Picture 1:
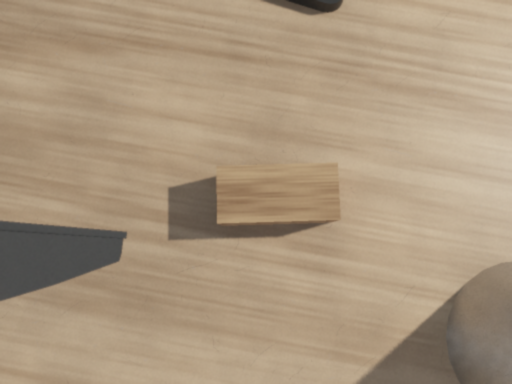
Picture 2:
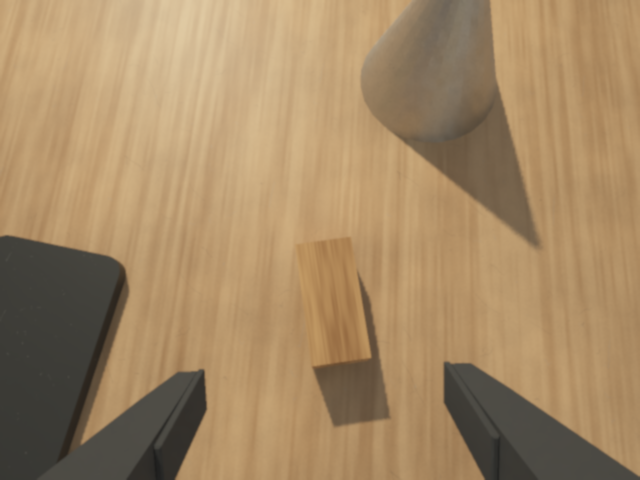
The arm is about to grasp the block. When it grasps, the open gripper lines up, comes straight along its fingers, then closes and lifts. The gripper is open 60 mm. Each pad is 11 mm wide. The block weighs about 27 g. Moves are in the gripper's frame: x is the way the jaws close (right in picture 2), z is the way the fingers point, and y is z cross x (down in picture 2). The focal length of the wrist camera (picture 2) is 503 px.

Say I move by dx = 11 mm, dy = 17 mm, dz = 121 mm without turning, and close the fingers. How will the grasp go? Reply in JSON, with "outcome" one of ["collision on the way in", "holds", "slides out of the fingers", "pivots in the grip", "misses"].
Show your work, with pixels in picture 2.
Open fingertips: (284, 313) and (404, 309)
Their height above the table: 18 mm
Way in: clear.
The fingers overlap it by 12 mm from their tips.
Width at the pads: 29 mm
Once gripped, the pads press on it about 5° from head-on.
Weight: about 27 g
Center of mass: (331, 303)
The pads can hold that.
Answer: {"outcome": "holds"}

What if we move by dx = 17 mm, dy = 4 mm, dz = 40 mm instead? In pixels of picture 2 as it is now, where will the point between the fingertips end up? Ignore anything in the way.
(373, 344)

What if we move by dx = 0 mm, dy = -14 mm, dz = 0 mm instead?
(323, 332)

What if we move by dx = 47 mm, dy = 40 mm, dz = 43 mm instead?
(462, 436)
